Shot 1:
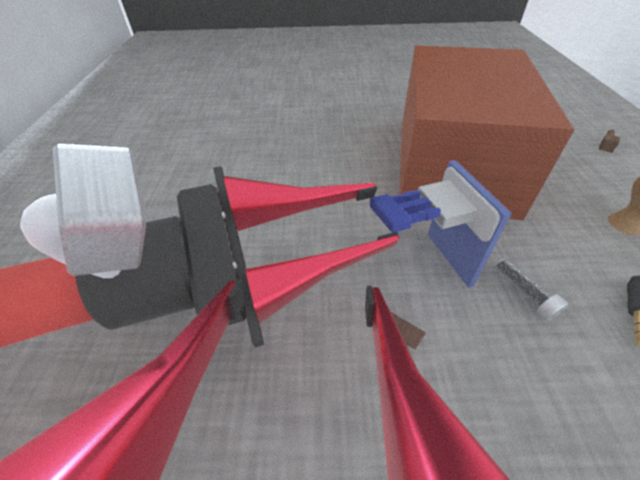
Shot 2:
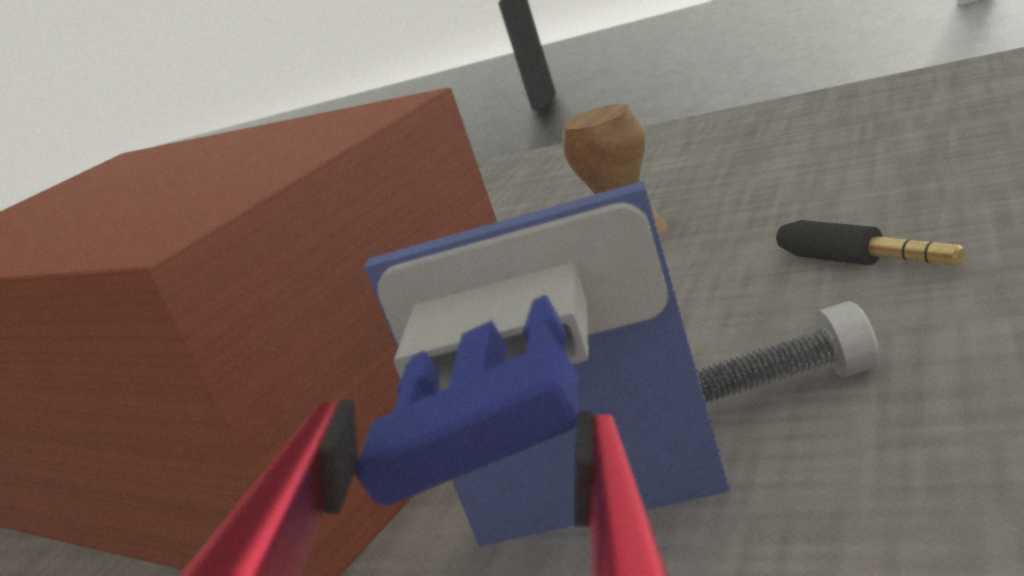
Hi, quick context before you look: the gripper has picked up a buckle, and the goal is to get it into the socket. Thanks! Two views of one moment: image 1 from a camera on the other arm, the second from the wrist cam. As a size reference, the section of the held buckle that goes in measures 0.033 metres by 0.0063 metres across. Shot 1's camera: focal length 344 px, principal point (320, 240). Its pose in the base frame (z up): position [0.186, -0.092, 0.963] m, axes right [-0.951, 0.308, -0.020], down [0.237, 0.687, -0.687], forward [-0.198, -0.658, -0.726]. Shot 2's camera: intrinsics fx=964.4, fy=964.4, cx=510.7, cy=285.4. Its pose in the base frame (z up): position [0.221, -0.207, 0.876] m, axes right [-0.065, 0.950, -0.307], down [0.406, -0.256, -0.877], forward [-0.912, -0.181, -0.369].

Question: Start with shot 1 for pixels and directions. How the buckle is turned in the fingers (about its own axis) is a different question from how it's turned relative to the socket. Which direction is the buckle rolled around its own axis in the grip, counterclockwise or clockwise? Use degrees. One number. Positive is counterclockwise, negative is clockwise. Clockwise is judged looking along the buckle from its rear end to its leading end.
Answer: 29
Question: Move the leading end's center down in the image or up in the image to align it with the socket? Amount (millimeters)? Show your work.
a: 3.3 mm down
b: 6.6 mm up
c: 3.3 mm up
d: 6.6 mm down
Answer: Leading end at (428, 202), socket at (430, 207)
Gap along the axis ≈ 3.7 mm
Pushed straight in, it lands at (433, 201)
Its miss has a component of 4.6 px up in the image
Scale that way ≈ 1.38 px/mm
Offset = 4.6 / 1.38 = 3.3 mm
Answer: a
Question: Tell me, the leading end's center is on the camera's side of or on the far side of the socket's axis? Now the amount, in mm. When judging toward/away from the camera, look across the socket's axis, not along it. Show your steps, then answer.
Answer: Shot 1: leading end at (428, 202), socket at (430, 207)
Shot 2: leading end at (485, 338), socket at (489, 359)
Let g be the gap along the axis, d the offset away from shot 1's camera, and s the offset downward in shot 1
s ≈ -3.3 mm
In shot 1 it looks 0.4 mm out along the axis: 0.87 g + 0.5 d = 0.4
In shot 2 it looks -3.8 mm out along the axis: 0.48 g + 0.84 d + 0.24 s = -3.8
Solving: g = 3.7 mm, d = -5.7 mm
Answer: camera's side, 5.7 mm
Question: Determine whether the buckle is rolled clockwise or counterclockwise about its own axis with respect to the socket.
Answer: counterclockwise
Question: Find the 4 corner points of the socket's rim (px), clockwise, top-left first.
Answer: (419, 189), (444, 218), (441, 226), (417, 197)
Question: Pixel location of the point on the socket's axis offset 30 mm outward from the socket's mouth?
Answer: (393, 216)
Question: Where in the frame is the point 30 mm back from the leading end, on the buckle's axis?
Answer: (390, 212)
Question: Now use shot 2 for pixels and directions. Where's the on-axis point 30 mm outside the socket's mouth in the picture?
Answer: (474, 444)
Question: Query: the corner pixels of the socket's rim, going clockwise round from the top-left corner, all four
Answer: (401, 364), (568, 321), (579, 355), (415, 396)
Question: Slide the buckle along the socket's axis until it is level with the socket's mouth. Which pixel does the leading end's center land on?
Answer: (486, 330)
